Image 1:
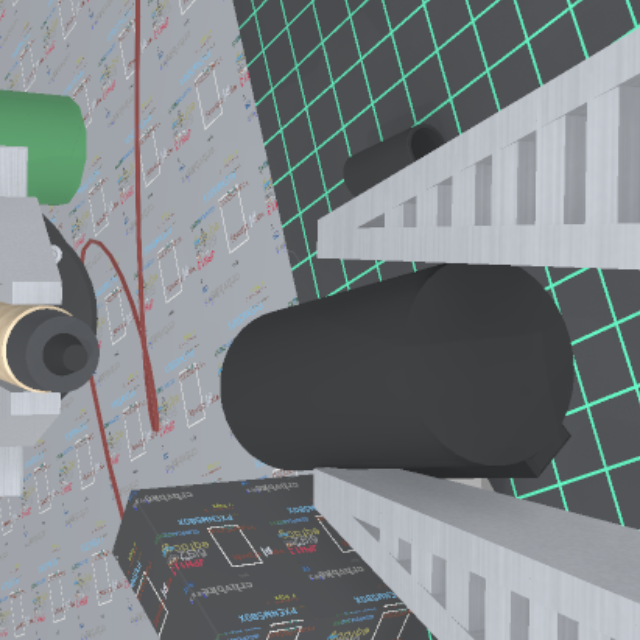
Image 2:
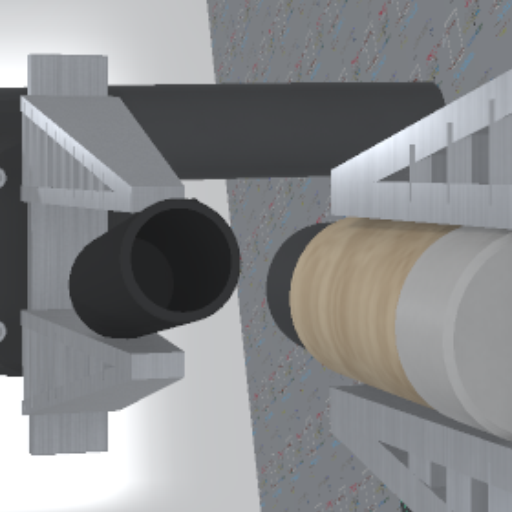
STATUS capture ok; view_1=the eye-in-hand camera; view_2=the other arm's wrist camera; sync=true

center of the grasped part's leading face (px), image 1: (291, 389)
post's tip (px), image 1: (75, 357)
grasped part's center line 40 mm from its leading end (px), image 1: (488, 359)
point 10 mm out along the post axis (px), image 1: (94, 363)
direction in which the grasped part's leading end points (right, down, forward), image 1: [-0.42, 0.18, 0.89]
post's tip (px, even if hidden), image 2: (304, 281)
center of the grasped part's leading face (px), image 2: (181, 259)
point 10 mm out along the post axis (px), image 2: (274, 275)
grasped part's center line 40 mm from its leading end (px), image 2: (122, 285)
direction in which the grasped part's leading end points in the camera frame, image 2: [0.29, -0.17, -0.94]
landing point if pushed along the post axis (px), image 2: (346, 299)
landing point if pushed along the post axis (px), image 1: (102, 345)
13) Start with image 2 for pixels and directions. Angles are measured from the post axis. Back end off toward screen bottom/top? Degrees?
Toward screen bottom, 11°
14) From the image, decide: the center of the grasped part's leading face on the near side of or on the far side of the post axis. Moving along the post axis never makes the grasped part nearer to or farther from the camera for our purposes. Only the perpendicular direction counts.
far side
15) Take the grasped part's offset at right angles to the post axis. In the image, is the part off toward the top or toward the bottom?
Bottom
